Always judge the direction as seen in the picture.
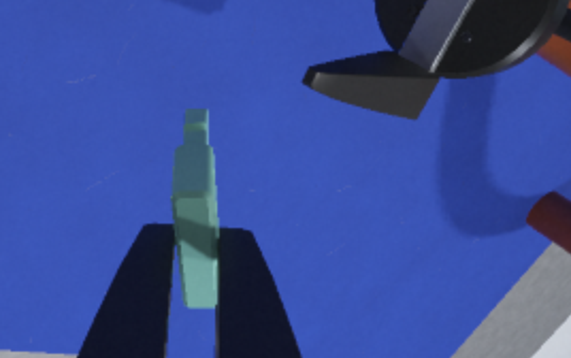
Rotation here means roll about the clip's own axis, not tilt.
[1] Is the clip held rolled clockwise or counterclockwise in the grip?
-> Counterclockwise
